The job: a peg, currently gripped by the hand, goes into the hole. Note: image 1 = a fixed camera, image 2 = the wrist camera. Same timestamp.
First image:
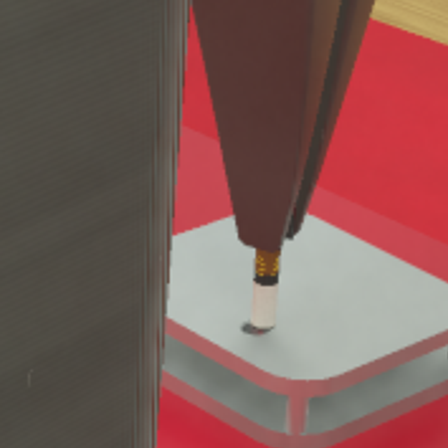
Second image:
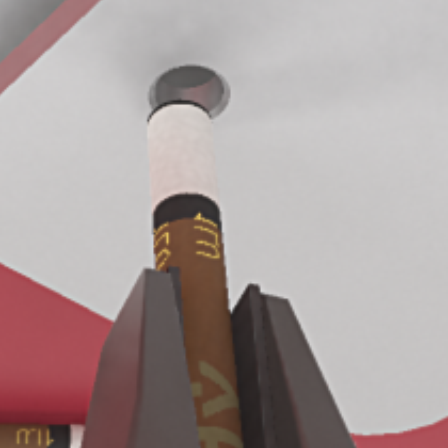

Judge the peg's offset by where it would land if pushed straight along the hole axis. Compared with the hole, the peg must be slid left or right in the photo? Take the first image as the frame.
Left
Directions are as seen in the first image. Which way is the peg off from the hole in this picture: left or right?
right
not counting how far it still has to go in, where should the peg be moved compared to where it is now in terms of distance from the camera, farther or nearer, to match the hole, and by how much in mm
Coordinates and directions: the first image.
farther, 1.0 mm
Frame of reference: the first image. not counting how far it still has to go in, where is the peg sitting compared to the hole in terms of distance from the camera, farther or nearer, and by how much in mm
nearer, 1.0 mm
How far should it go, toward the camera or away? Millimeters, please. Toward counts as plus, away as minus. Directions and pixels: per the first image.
-1.0 mm
